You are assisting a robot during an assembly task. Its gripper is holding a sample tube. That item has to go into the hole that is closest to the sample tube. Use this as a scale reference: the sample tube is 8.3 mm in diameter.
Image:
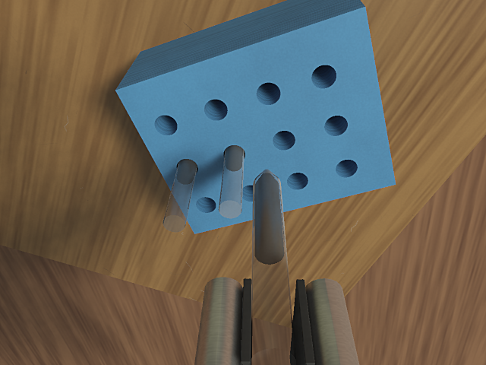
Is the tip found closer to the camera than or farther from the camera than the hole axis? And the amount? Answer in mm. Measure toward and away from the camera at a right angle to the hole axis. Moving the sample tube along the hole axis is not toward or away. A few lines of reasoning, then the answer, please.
Tip at [266, 171], hole at [268, 93]
Gap along the axis ≈ 43.9 mm
Pushed straight in, it lands at [264, 108]
Its miss has a component of 14.6 px farther from the camera
Scale that way ≈ 2.37 px/mm
Offset = 14.6 / 2.37 = 6.2 mm
So: farther, 6.2 mm
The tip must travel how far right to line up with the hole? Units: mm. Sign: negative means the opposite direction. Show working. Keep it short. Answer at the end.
Tip at [266, 171], hole at [268, 93]
Gap along the axis ≈ 43.9 mm
Pushed straight in, it lands at [264, 108]
Its miss has a component of 4.7 px left
Scale that way ≈ 2.57 px/mm
Offset = 4.7 / 2.57 = 1.8 mm
So: +1.8
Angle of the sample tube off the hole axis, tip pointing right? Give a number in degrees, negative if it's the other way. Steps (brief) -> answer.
Tip at [266, 171]
50 mm back along its center line: [270, 293]
If it were straight, that would be at [270, 302]
The difference has a component of 0.6 px right
At about 4.65 px/mm, that's 0.6 / 4.65 = 0.1 mm
Its back end leans asin(0.1 / 50) = 0° that way
So: 0
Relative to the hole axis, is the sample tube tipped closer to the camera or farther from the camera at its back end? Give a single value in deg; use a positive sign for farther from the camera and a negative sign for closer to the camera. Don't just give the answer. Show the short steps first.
If it were straight, the sample tube would be seen about 34° from end-on
It's seen about 31° from end-on
Its back end leans 34 - 31 = 3° closer to the camera, so its tip points farther from the camera
So: -3
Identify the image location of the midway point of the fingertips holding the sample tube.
[271, 319]
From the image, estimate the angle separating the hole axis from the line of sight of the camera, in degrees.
24°
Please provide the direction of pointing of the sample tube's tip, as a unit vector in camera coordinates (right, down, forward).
[0.02, -0.54, 0.84]
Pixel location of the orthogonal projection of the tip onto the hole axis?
[271, 154]
